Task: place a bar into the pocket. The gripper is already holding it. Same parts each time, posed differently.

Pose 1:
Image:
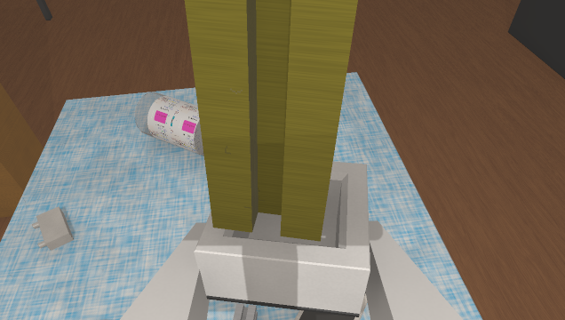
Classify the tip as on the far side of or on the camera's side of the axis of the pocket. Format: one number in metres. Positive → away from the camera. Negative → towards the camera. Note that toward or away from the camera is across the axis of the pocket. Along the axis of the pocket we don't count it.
-0.0020
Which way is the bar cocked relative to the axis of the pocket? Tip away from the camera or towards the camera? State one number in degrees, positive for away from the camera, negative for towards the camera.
0
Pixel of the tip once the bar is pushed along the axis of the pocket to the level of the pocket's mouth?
(274, 206)
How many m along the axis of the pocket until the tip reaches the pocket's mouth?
0.0026 m

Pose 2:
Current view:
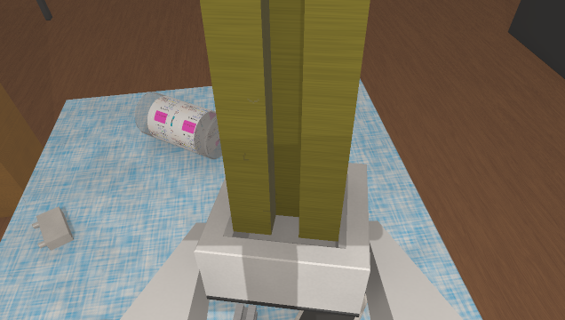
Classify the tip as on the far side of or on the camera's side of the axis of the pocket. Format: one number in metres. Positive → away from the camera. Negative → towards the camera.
-0.0004
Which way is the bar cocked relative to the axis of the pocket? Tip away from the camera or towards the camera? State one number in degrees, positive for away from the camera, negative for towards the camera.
0
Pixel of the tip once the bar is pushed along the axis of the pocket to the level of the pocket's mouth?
(291, 202)
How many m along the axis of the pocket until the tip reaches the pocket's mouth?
0.0003 m

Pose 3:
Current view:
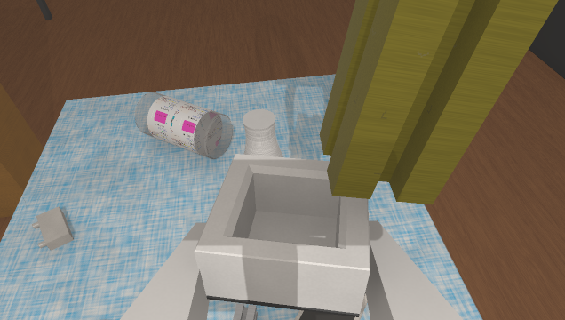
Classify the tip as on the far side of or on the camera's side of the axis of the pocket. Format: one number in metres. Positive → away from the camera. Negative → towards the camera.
0.0102
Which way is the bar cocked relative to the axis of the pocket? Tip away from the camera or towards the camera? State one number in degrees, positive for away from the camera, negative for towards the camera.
0
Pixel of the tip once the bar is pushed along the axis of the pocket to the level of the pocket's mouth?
(367, 188)
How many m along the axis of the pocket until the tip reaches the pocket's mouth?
0.0086 m

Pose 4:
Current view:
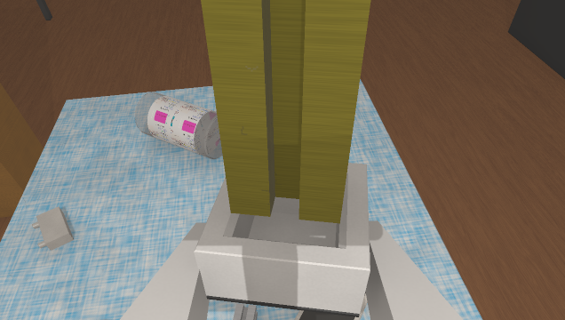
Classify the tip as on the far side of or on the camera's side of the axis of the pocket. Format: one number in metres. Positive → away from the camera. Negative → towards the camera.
0.0000
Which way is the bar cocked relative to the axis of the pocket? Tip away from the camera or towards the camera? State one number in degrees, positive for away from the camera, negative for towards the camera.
0
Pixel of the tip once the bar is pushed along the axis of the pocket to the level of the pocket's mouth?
(291, 201)
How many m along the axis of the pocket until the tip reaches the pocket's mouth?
0.0070 m

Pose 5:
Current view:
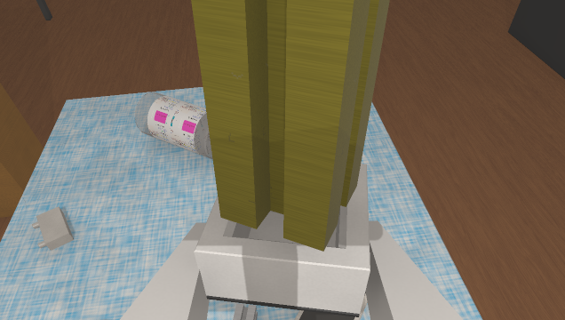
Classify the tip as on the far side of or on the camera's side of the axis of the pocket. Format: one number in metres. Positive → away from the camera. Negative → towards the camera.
-0.0065
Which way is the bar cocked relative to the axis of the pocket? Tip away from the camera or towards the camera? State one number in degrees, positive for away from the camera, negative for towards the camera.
-2
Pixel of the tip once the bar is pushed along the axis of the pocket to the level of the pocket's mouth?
(292, 215)
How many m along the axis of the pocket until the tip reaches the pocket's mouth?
0.0060 m

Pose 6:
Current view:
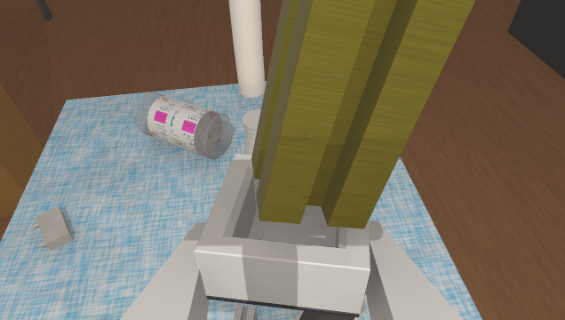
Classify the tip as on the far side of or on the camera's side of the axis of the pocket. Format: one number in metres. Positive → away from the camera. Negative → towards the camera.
-0.0013
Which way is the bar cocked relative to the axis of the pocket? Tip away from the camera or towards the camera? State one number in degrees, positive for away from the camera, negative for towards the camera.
-4
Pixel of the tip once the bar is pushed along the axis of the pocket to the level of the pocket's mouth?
(303, 204)
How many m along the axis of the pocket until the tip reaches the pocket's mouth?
0.0054 m

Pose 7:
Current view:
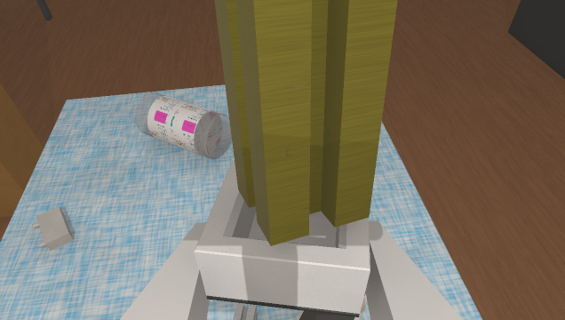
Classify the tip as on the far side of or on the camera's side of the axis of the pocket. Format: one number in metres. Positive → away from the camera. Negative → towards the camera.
-0.0028
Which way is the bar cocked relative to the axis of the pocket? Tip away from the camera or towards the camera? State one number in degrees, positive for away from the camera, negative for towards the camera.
-6
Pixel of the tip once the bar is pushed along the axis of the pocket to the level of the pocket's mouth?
(299, 207)
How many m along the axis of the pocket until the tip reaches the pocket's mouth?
0.0021 m

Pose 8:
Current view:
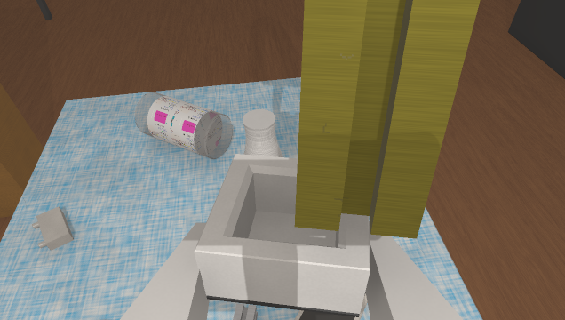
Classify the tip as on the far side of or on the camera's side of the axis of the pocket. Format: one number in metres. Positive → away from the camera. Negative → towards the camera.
-0.0069
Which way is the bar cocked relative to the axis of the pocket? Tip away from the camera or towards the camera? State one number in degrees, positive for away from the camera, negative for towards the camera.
-10
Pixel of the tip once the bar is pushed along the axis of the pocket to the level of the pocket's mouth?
(350, 221)
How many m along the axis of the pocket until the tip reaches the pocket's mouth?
0.0078 m
